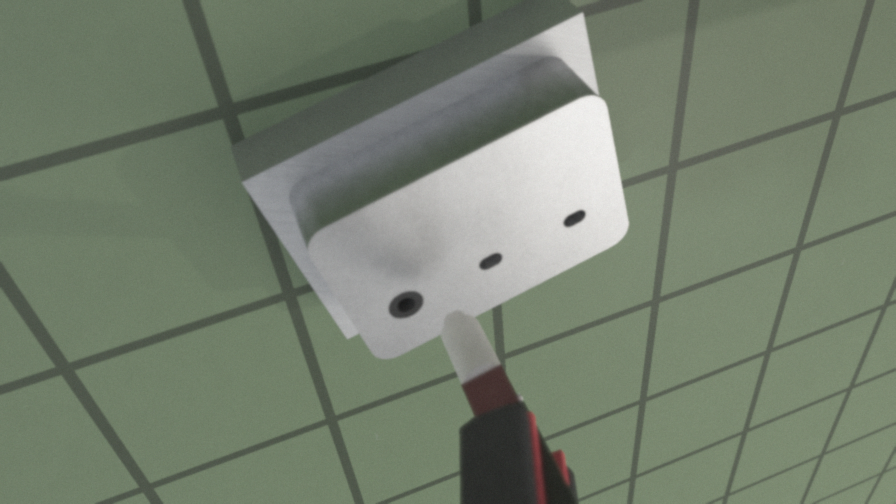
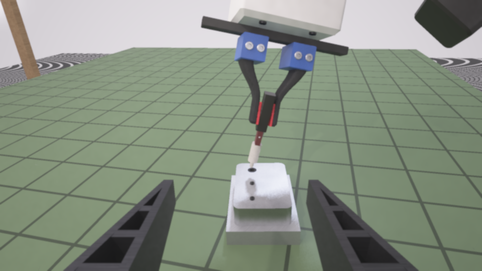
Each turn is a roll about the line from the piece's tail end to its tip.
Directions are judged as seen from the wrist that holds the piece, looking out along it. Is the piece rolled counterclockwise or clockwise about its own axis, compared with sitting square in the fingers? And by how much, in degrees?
8° clockwise

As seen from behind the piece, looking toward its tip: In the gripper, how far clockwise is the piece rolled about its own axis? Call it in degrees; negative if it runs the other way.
8

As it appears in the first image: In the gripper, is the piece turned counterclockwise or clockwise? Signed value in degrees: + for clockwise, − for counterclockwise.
8

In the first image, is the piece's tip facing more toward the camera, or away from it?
away

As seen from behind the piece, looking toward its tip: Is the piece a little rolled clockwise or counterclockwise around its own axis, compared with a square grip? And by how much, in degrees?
8° clockwise
